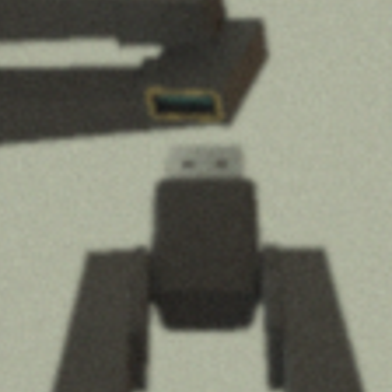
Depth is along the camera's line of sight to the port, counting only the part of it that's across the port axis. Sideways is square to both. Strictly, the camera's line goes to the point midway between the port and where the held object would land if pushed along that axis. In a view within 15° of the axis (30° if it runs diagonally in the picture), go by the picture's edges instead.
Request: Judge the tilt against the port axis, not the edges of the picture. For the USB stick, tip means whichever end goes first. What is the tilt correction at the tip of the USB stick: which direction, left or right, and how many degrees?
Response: Right, 16°
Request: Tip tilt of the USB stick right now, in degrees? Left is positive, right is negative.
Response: +16°
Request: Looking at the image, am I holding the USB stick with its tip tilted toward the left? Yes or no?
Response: Yes
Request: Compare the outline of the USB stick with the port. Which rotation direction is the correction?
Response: Counterclockwise
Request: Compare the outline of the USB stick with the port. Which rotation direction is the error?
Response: Clockwise
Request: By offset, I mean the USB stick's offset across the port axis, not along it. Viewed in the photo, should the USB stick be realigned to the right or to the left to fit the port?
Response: Left
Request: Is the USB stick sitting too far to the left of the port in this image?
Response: No
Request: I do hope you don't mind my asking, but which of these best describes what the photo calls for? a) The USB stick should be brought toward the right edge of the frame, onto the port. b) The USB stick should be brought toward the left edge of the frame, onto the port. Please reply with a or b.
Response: b
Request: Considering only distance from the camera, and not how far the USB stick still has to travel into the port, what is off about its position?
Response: It is too close to the camera
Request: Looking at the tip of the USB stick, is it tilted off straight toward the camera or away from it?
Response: Away
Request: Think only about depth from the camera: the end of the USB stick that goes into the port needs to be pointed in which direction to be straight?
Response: Toward the camera
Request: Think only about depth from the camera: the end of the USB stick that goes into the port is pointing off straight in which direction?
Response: Away from the camera
